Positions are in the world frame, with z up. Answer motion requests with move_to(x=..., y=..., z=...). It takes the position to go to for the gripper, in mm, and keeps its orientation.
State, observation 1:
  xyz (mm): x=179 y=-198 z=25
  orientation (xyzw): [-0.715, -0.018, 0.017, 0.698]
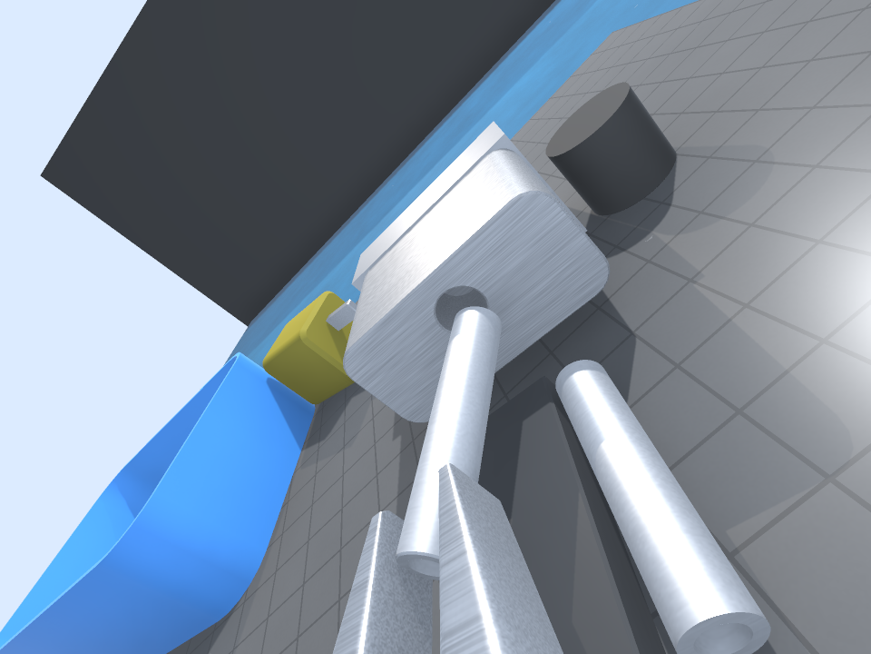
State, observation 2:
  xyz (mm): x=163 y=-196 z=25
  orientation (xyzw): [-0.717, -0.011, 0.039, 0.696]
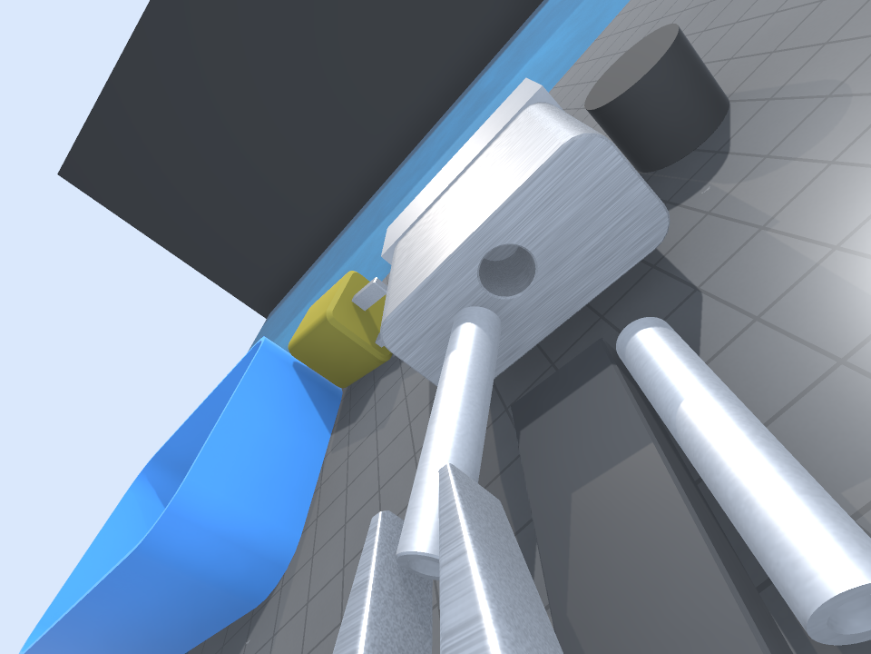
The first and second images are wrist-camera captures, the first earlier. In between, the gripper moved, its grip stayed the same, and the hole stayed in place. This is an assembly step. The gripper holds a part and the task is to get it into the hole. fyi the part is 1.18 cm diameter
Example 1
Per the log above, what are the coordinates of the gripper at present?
x=163 y=-196 z=25

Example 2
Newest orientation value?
[-0.717, -0.011, 0.039, 0.696]

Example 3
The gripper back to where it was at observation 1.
move_to(x=179, y=-198, z=25)

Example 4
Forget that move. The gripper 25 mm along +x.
move_to(x=188, y=-196, z=25)
